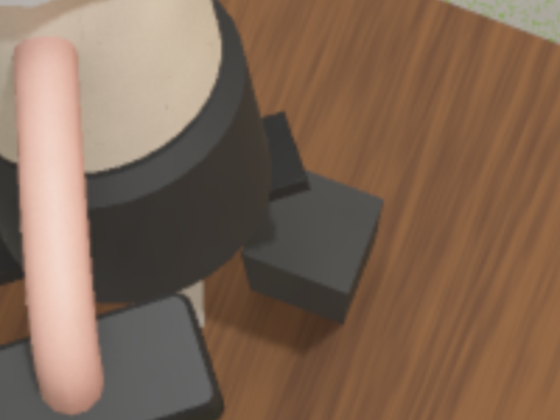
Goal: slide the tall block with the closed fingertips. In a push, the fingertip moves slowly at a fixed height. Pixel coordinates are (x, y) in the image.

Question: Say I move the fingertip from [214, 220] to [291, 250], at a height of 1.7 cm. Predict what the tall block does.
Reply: It slides along with almost no turn.
